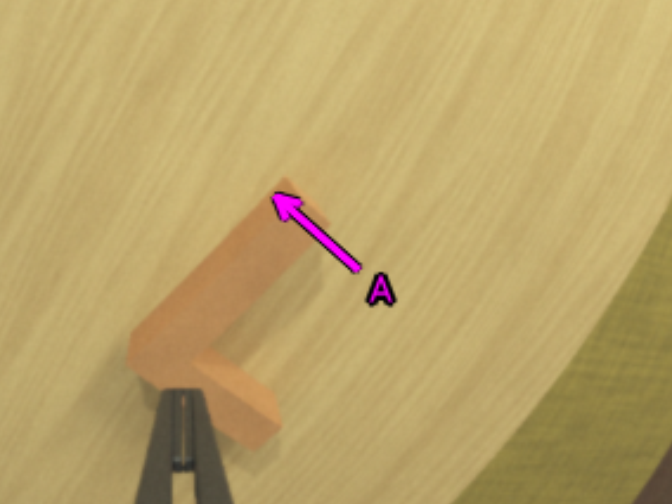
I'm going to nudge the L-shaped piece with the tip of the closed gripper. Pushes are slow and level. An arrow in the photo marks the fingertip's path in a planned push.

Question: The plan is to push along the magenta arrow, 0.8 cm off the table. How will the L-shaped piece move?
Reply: It slides, and turns counterclockwise by about 20° (seen from above).
